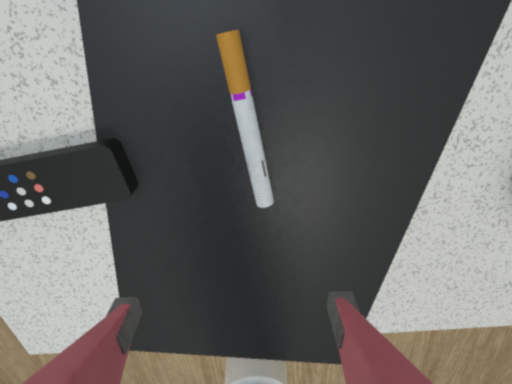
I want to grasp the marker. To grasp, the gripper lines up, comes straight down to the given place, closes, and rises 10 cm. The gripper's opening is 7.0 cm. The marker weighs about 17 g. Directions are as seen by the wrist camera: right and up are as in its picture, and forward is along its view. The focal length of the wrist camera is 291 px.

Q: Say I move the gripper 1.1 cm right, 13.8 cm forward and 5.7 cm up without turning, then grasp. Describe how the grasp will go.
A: It slips out of the fingers as they lift.

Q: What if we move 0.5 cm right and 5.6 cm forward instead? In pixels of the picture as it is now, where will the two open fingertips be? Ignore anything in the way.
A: (188, 266) and (312, 263)

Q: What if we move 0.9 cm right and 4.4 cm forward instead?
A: (190, 272) and (323, 268)

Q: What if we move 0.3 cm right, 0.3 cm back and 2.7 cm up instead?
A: (145, 235) and (338, 229)
